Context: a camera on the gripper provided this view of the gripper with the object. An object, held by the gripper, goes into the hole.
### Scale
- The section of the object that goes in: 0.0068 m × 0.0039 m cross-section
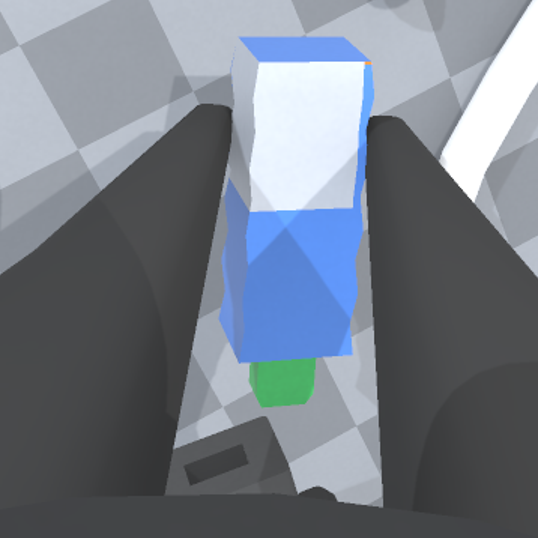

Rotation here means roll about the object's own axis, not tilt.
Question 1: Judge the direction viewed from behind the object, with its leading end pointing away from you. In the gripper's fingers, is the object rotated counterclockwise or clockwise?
counterclockwise
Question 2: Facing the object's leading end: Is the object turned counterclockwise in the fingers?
no
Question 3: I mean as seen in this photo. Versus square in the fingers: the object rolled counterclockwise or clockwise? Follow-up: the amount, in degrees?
16° counterclockwise
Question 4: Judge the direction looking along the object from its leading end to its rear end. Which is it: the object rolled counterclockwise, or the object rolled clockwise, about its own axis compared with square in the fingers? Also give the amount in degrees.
16° clockwise
